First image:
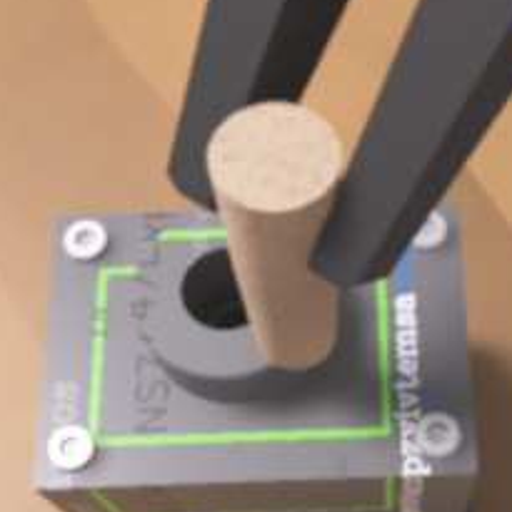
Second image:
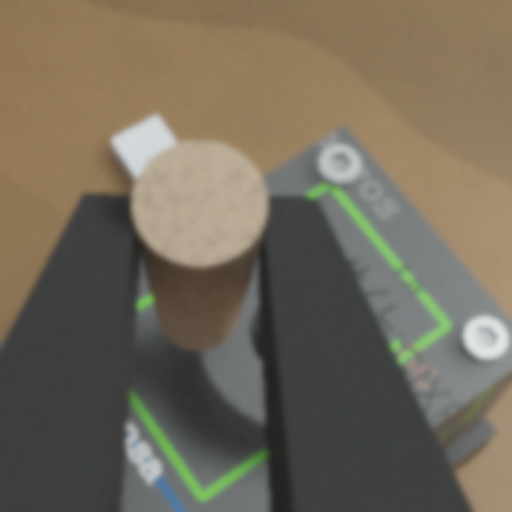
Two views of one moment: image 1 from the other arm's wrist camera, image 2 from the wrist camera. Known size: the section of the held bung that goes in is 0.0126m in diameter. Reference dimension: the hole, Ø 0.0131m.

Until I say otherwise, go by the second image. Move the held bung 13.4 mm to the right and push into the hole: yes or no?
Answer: No. Swing the held bung's back end 4° away from the viewer, pivoting on its leading end. Then make that move, and guide it straight in.
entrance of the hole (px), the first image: [226, 288]
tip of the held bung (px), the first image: [296, 334]
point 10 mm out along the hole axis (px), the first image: [215, 254]
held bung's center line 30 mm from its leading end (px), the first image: [280, 203]
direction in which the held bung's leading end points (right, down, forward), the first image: [-0.03, 0.40, 0.92]
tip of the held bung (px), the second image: [198, 311]
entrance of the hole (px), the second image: [299, 331]
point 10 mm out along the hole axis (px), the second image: [304, 304]
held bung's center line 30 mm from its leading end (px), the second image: [199, 230]
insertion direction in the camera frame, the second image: [0.00, 0.39, 0.92]
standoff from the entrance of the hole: 3.4 mm
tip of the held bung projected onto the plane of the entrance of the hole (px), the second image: [198, 320]
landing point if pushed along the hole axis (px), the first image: [298, 344]
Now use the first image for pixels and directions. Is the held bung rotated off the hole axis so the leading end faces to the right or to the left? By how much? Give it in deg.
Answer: left, 3°
